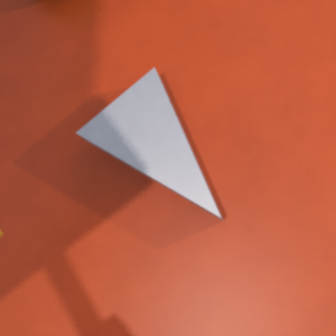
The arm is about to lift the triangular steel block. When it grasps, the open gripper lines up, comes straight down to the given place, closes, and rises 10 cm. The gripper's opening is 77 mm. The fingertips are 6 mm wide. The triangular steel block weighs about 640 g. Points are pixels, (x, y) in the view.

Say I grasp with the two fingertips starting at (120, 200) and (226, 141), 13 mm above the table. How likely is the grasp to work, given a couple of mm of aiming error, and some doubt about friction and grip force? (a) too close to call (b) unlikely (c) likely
a
